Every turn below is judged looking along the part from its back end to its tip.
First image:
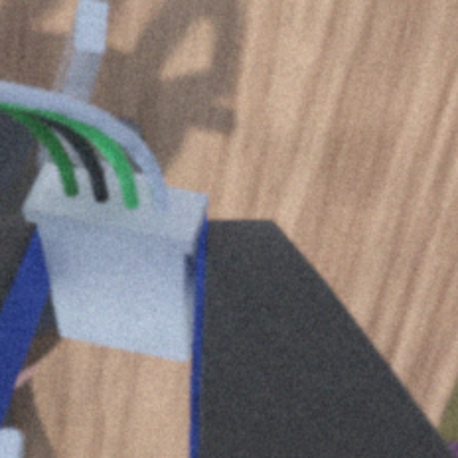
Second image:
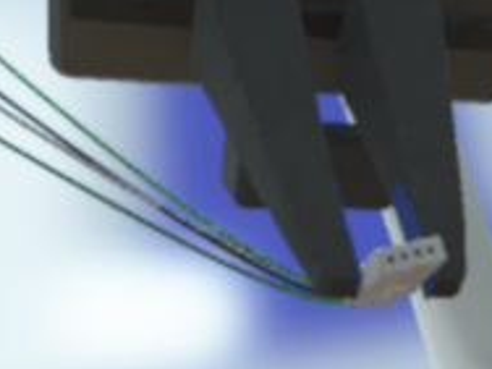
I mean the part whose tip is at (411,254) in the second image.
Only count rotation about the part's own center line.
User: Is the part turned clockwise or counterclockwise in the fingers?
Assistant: clockwise
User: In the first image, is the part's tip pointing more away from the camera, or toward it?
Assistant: away
